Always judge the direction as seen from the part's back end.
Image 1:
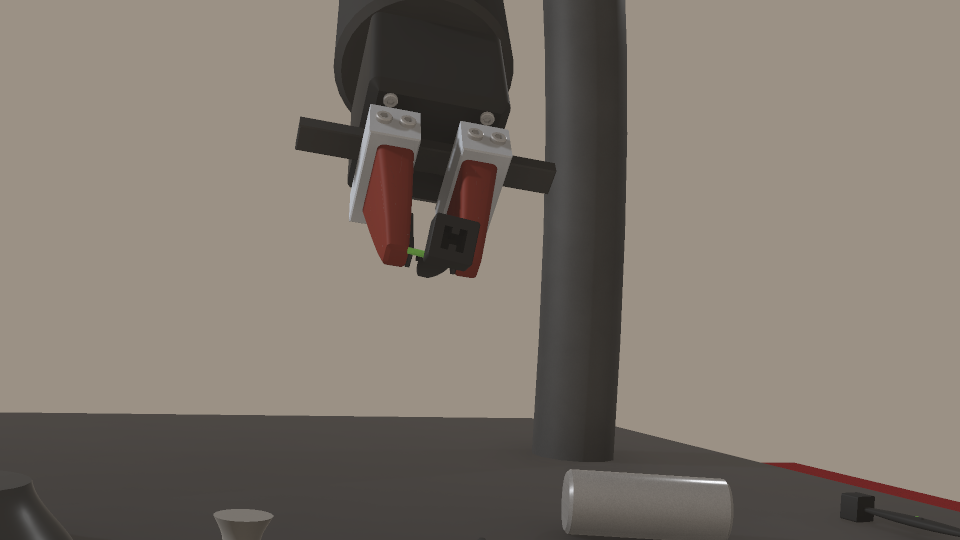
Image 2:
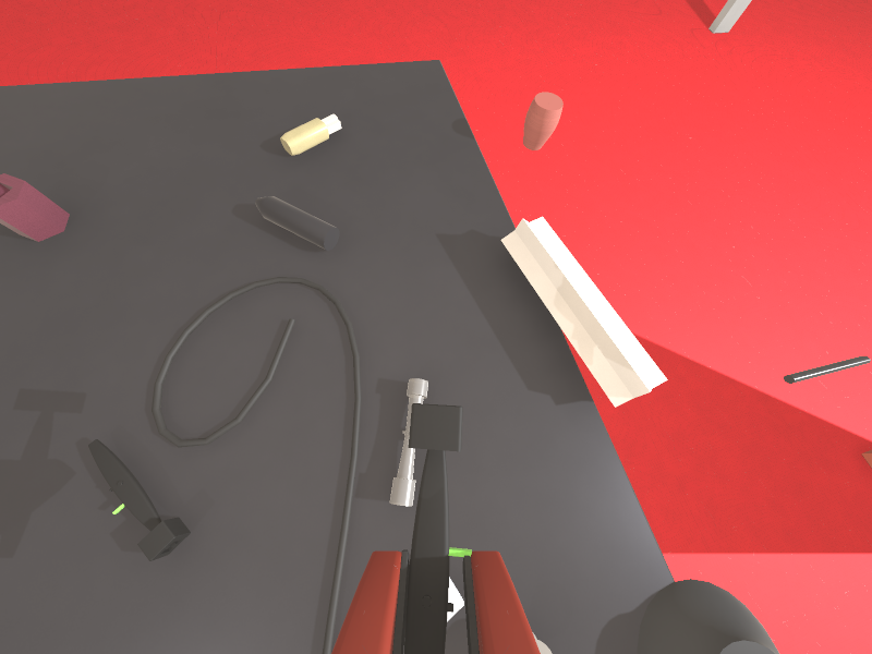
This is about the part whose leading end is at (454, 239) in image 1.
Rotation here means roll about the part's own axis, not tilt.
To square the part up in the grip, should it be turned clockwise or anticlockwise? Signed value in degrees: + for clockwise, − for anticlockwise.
+5
